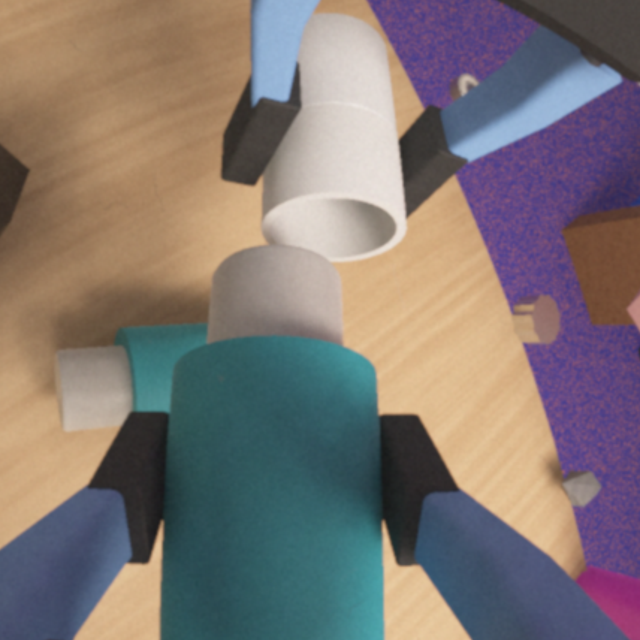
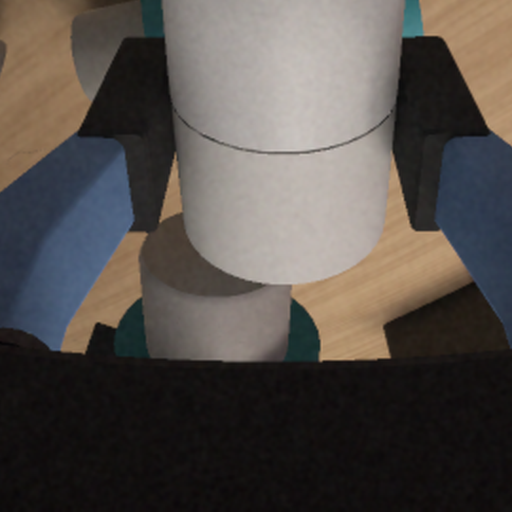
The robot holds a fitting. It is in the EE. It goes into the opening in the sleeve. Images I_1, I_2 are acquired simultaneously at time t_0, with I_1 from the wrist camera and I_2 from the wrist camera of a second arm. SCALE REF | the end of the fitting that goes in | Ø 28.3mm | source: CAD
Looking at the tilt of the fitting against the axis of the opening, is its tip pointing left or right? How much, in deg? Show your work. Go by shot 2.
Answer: Tip at (215, 248)
20 mm back along its center line: (216, 326)
If it were straight, that would be at (222, 318)
The difference has a component of 5.7 px left
At about 5.04 px/mm, that's 5.7 / 5.04 = 1.1 mm
Its rear end leans asin(1.1 / 20) = 3° that way, so its tip points right
Final answer: right, 3°
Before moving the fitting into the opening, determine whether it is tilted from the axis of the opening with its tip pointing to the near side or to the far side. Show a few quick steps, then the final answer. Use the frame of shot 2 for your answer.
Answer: Tip at (215, 248)
20 mm back along its center line: (216, 326)
If it were straight, that would be at (222, 318)
The difference has a component of 8.6 px to the near side
At about 3.77 px/mm, that's 8.6 / 3.77 = 2.3 mm
Its rear end leans asin(2.3 / 20) = 7° that way, so its tip points to the far side
Final answer: far side
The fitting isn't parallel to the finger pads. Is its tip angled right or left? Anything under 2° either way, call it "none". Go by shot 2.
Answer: none
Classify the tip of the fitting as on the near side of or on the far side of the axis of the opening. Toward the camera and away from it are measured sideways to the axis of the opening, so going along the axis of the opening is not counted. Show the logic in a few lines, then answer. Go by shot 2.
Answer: Shot 2: tip at (215, 248), opening at (284, 211)
Shot 1: tip at (276, 278), opening at (333, 230)
Let g be the gap along the axis, d the offset away from shot 2's camera, and s the offset to the right in shot 2
s ≈ -12.1 mm
In shot 2 it looks 6.9 mm out along the axis: 0.75 g - 0.66 d - 0.04 s = 6.9
In shot 1 it looks 10.2 mm out along the axis: 0.88 g + 0.41 d + 0.24 s = 10.2
Solving: g = 12.7 mm, d = 4.7 mm
Final answer: far side
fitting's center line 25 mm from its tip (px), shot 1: (274, 385)
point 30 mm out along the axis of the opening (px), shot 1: (336, 355)
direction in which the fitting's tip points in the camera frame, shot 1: [0.00, -0.94, 0.35]
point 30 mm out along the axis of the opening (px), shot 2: (285, 324)
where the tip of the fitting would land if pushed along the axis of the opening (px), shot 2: (211, 196)
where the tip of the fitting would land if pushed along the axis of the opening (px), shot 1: (277, 228)
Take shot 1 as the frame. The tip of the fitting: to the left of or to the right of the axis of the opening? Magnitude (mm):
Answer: left, 13.0 mm
